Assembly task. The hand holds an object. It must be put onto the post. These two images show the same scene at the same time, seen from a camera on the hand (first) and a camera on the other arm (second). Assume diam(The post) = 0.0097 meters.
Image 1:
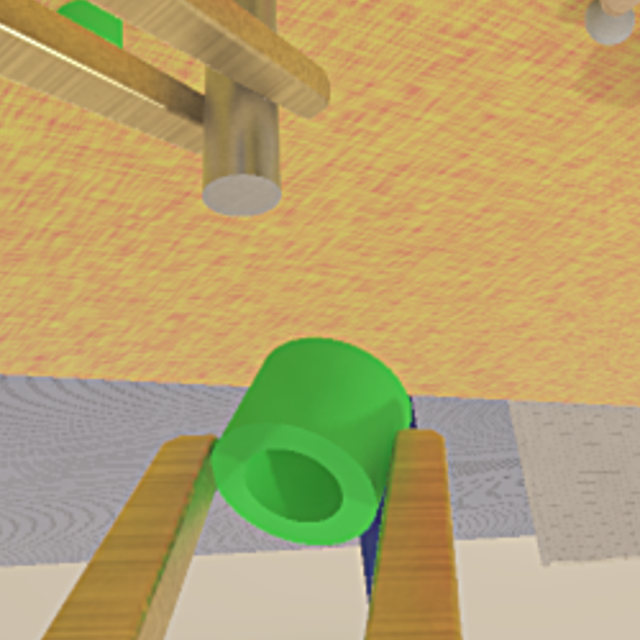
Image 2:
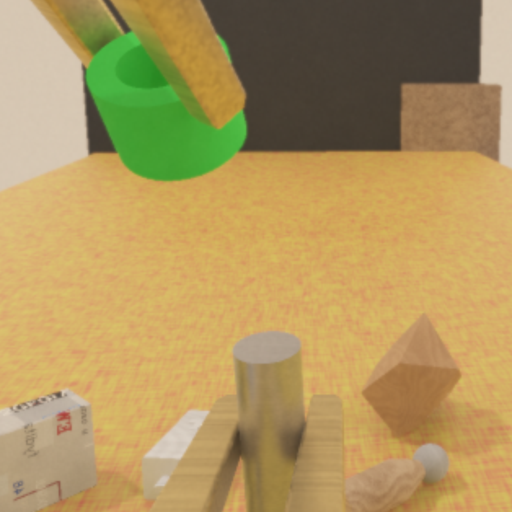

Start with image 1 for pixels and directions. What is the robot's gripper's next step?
Tilt the object's back end 22 degrees to the right and 21 degrees away from the viewer, pivoting on its leading end. Move the object 10.1 mm to the left and 5.3 mm away from the viewer. Then push it straight on.
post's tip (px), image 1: (241, 196)
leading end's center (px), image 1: (335, 396)
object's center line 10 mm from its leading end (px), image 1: (302, 465)
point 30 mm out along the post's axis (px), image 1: (242, 424)
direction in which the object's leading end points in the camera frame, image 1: [0.19, -0.51, 0.83]
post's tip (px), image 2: (267, 346)
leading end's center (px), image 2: (183, 138)
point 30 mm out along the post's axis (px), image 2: (253, 143)
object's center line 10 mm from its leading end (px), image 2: (164, 80)
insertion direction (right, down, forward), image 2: [0.00, 0.96, 0.29]
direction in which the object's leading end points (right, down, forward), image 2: [0.01, 0.68, 0.73]
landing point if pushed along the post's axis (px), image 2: (202, 333)
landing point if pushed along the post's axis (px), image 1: (323, 170)
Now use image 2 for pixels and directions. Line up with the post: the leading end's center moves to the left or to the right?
right
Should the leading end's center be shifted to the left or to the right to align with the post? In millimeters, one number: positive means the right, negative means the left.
9.0
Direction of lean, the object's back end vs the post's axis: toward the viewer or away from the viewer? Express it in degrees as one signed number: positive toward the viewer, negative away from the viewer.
29
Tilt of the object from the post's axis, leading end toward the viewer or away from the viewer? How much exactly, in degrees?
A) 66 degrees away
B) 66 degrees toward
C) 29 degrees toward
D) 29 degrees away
D
